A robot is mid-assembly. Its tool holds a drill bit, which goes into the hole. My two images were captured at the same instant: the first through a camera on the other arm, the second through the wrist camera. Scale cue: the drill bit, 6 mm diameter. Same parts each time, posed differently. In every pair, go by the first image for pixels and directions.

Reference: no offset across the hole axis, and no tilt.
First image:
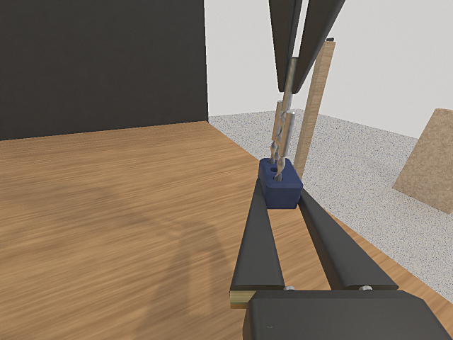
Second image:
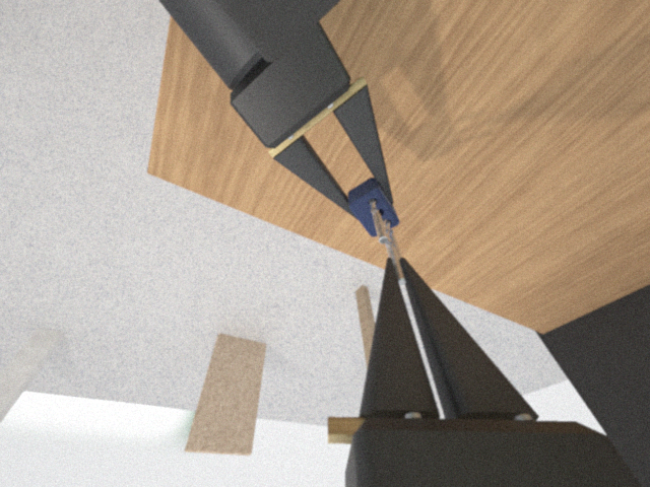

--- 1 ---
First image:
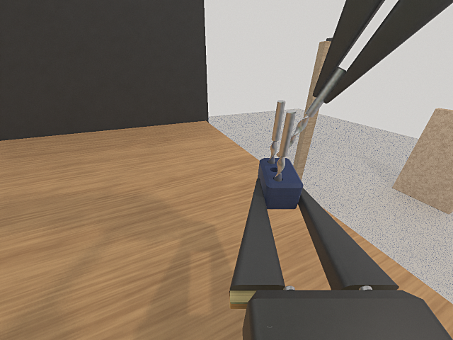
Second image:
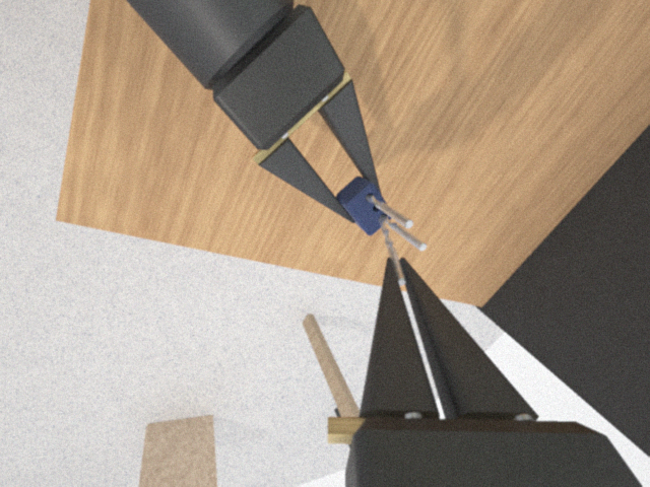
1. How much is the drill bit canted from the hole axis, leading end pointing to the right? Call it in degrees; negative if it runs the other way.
-22
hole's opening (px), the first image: [274, 169]
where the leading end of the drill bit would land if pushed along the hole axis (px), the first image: [277, 166]
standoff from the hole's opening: 9.6 mm
